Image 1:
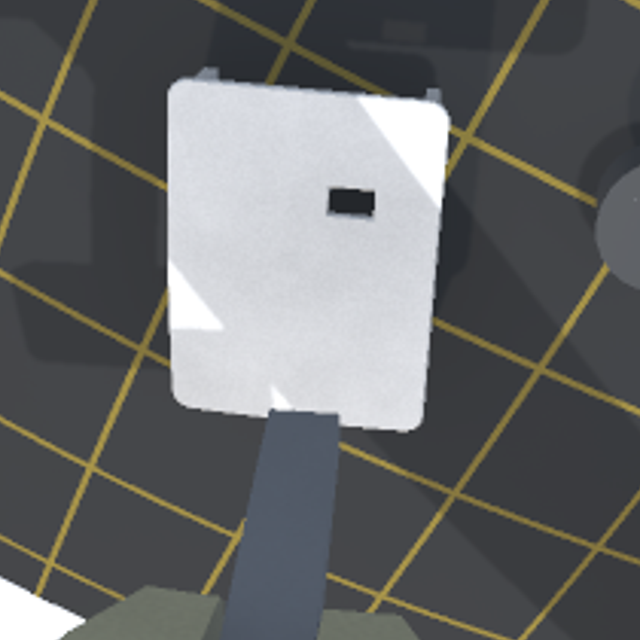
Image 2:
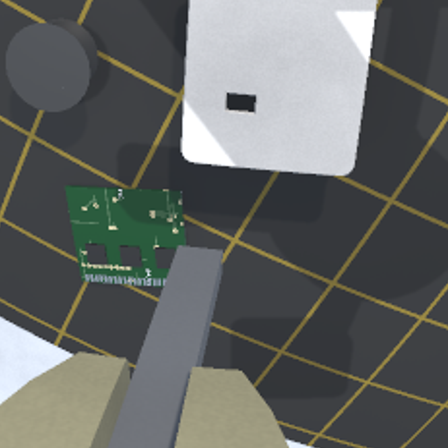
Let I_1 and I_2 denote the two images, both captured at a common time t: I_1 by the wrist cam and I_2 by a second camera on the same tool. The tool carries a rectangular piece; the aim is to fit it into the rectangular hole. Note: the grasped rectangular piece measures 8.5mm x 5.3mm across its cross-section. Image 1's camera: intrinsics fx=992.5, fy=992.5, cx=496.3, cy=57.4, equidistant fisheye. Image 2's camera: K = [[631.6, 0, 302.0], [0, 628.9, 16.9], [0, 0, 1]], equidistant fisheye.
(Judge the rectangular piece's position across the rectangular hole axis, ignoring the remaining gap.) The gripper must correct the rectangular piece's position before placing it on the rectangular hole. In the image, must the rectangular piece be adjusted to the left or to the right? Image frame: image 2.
To the right
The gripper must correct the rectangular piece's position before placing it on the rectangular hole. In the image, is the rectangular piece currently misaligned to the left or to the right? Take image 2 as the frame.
To the left
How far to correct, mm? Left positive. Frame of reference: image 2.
-1.3 mm
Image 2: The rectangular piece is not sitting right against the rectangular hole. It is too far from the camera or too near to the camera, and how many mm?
Too far from the camera, by 2.7 mm.
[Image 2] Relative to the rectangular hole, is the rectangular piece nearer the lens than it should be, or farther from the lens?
Farther
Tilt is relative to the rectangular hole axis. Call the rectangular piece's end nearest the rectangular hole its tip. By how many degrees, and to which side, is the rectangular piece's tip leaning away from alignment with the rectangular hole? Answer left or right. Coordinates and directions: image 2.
2 degrees, right
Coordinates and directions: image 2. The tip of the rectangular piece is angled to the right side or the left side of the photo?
It is angled to the right side.
